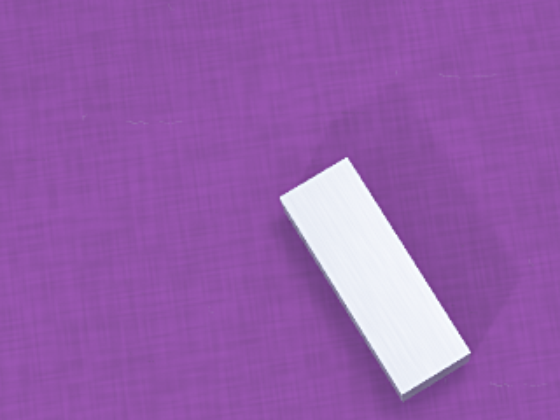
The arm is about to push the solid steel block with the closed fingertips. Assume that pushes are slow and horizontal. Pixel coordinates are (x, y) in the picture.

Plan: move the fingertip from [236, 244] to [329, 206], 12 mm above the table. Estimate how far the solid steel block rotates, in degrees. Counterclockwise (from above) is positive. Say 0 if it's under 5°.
-20
